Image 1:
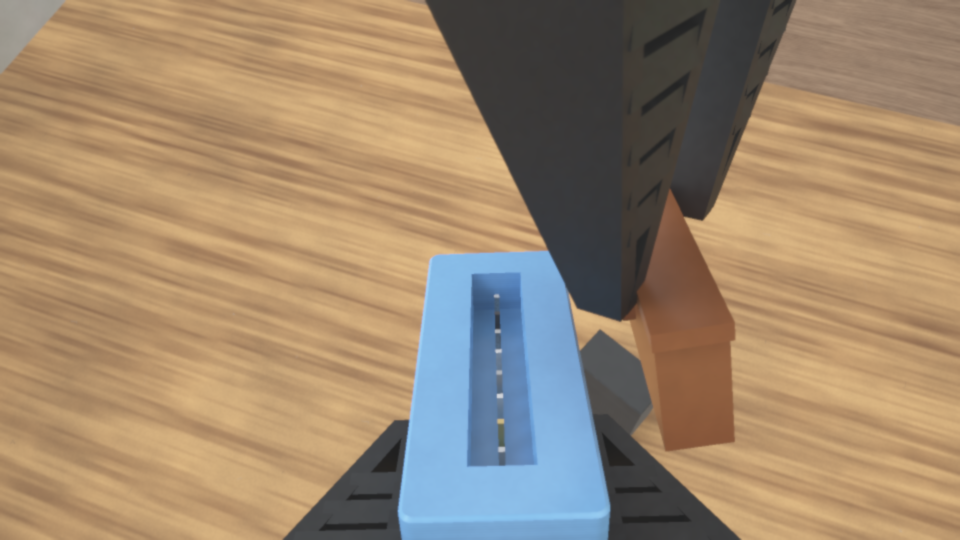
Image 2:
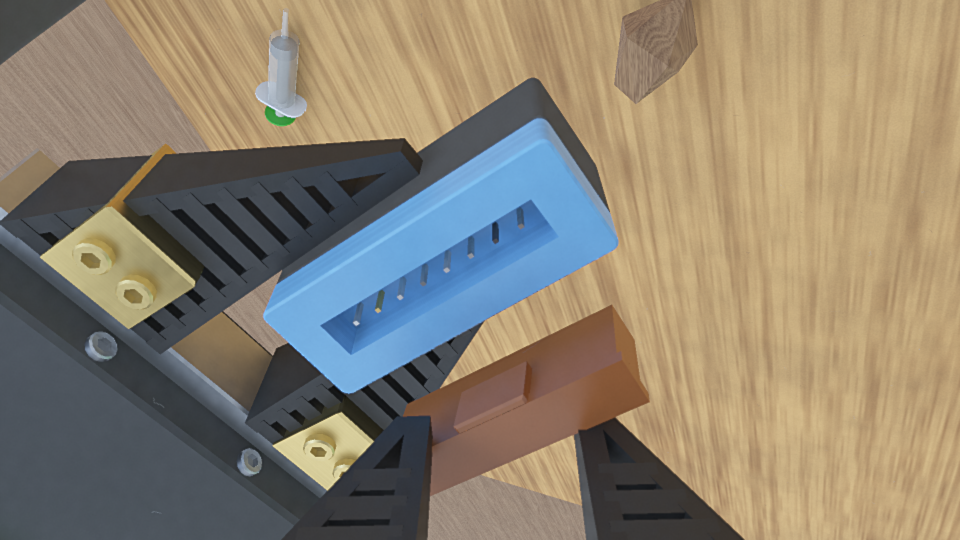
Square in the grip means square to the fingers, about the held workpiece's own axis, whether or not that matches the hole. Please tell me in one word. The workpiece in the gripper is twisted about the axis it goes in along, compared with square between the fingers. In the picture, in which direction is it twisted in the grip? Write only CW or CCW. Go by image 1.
CCW
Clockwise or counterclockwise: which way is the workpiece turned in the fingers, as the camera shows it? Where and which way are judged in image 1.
counterclockwise
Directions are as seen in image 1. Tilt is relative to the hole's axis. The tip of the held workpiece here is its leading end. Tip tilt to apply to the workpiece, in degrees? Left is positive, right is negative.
+10°
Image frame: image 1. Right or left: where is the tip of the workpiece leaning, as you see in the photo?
right
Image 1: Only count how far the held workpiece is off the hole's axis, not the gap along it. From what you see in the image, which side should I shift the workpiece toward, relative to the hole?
The left
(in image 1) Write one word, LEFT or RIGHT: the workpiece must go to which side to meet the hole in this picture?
LEFT
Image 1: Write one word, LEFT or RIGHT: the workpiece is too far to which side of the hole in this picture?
RIGHT
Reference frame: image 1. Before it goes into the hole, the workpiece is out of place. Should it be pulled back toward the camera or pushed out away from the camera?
Pulled back
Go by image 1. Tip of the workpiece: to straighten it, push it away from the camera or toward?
Toward
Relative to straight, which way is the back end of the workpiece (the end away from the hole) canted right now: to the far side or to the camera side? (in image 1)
Camera side
